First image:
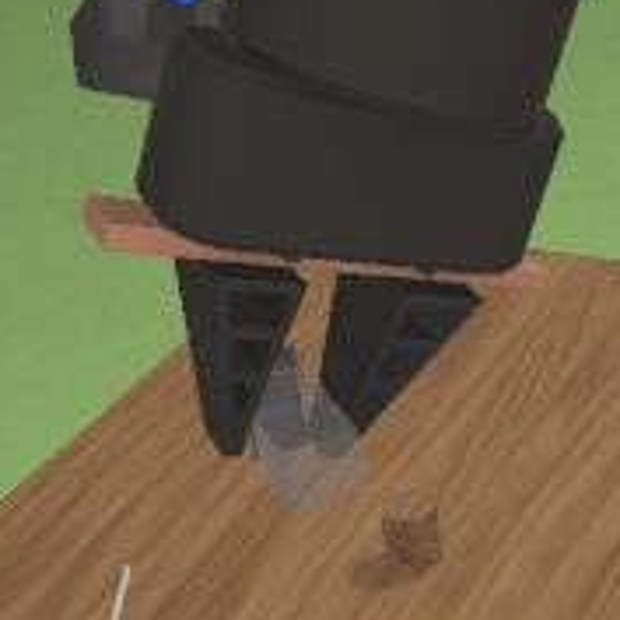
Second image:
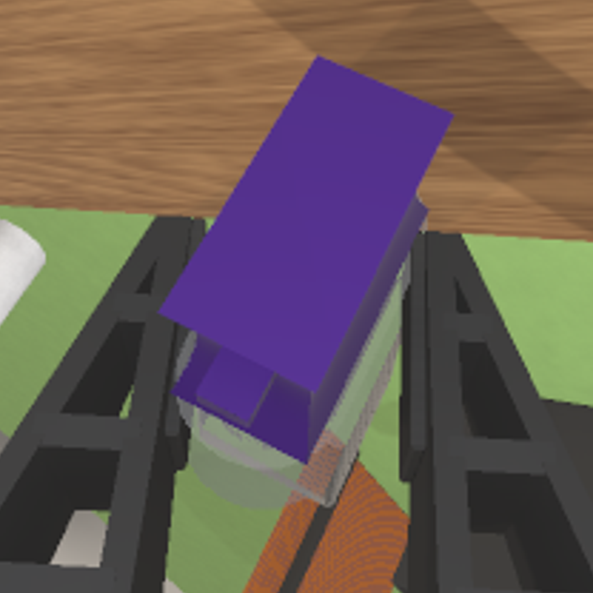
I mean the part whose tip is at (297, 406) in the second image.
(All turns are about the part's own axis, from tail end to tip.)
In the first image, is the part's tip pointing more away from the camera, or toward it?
toward
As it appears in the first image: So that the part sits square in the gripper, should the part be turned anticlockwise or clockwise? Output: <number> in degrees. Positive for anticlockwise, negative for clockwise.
-23
